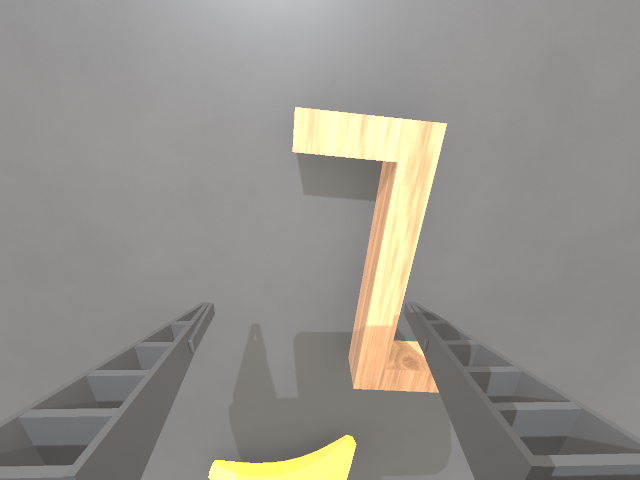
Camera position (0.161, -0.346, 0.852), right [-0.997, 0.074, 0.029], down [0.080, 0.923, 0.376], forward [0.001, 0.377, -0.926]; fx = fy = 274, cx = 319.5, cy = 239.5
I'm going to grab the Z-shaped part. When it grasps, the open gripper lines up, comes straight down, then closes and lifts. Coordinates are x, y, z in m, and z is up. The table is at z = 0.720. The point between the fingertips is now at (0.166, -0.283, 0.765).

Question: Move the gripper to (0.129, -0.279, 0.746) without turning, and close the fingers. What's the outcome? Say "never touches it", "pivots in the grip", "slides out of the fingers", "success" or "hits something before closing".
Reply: never touches it
